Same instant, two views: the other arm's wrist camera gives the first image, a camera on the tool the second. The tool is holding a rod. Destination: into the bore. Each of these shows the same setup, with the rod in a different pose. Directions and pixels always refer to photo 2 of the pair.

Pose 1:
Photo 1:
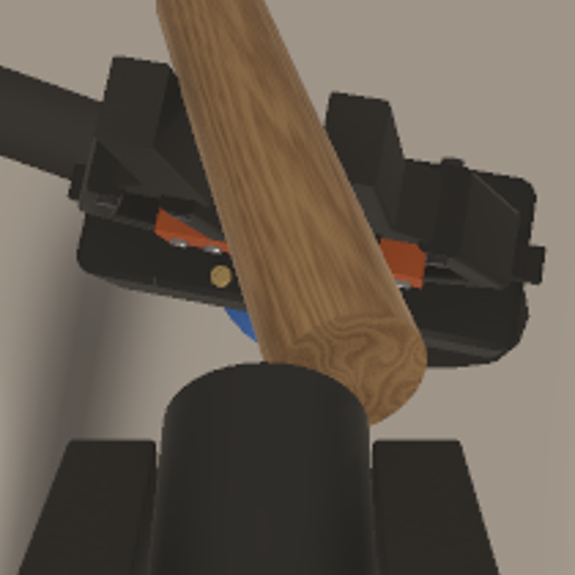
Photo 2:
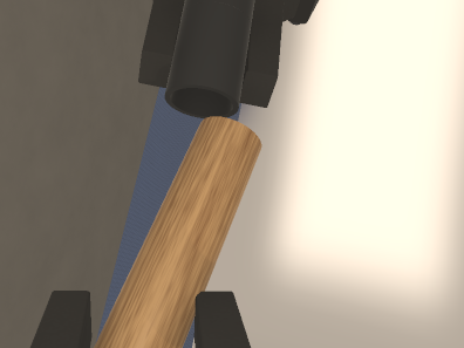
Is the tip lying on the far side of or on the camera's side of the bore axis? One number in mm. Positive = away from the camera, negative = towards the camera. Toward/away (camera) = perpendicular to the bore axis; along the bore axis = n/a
-2.7
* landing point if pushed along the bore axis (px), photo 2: (235, 104)

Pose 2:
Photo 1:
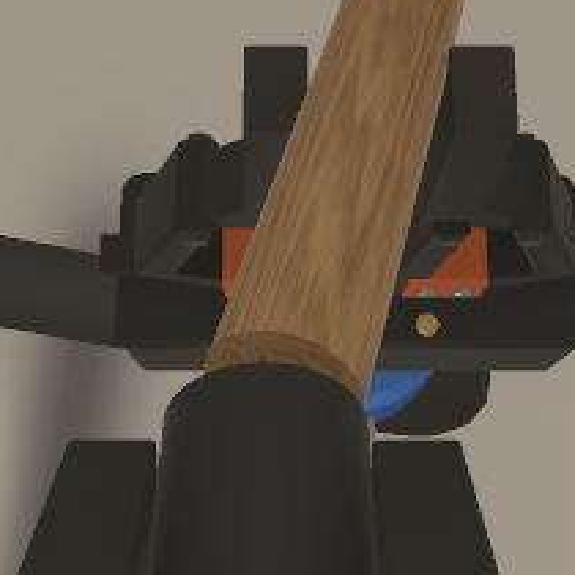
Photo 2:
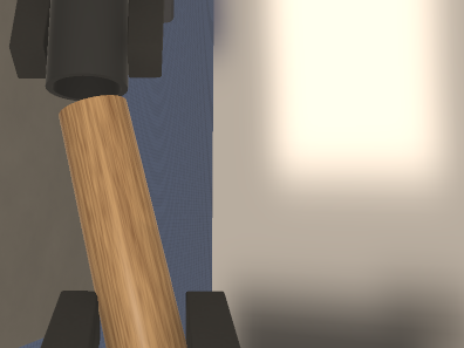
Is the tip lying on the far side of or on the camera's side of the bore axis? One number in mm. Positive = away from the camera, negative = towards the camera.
-0.4
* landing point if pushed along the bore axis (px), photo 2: (93, 88)

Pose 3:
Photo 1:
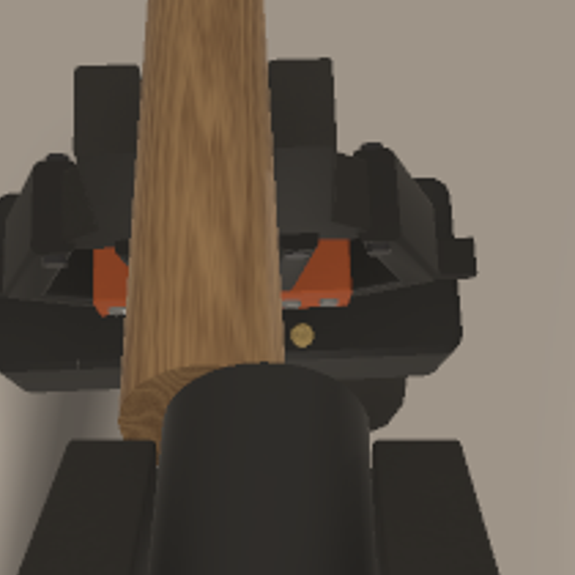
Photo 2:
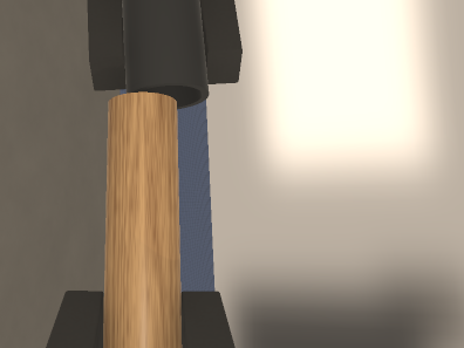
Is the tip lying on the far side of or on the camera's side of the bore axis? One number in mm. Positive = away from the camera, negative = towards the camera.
-0.5
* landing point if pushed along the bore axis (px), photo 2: (142, 98)

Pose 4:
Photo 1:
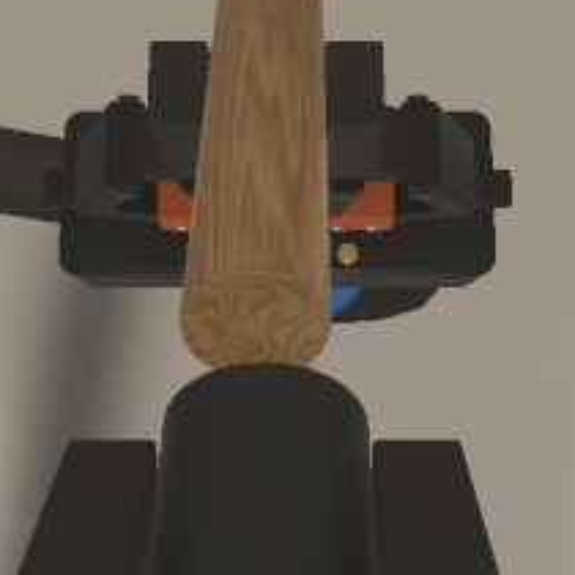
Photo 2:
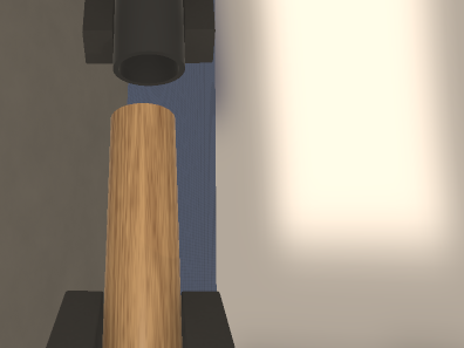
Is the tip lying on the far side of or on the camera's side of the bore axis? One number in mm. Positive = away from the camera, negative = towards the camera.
-4.1
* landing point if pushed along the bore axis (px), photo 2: (143, 63)
